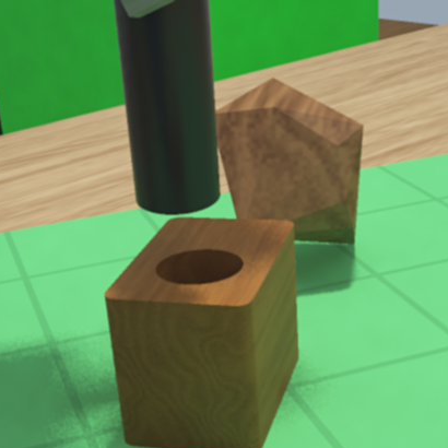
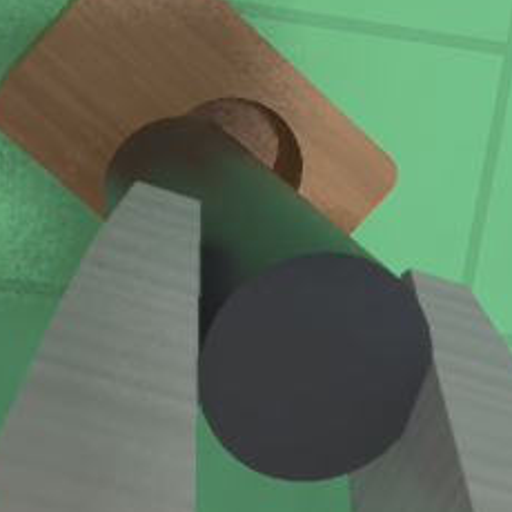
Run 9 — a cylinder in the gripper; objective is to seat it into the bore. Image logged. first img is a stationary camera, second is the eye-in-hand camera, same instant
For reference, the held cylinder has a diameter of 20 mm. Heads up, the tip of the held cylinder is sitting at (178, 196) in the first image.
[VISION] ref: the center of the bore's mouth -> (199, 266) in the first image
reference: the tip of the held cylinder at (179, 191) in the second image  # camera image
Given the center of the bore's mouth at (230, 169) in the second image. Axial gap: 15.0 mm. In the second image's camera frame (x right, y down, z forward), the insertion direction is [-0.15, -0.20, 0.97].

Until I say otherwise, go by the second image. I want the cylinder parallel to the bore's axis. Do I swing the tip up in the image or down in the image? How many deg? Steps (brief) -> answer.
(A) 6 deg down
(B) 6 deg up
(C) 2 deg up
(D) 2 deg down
Tip at (179, 191)
50 mm back along its center line: (272, 311)
If it were straight, that would be at (221, 297)
The difference has a component of 17.0 px down in the image
At about 10.37 px/mm, that's 17.0 / 10.37 = 1.6 mm
Its tail end leans asin(1.6 / 50) = 2° that way, so its tip points up in the image
=> D

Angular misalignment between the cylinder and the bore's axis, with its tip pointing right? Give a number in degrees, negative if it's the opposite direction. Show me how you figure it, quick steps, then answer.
Tip at (179, 191)
50 mm back along its center line: (272, 311)
If it were straight, that would be at (221, 297)
The difference has a component of 51.8 px right
At about 10.7 px/mm, that's 51.8 / 10.7 = 4.8 mm
Its tail end leans asin(4.8 / 50) = 6° that way, so its tip points left
=> -6

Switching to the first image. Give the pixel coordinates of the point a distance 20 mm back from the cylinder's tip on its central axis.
(171, 114)

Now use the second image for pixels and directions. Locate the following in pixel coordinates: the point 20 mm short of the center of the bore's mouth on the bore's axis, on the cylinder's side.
(249, 197)

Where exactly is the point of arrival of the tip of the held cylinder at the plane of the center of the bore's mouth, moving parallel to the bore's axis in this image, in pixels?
(171, 171)

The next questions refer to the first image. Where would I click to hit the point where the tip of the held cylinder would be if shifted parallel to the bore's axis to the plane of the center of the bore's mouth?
(183, 255)
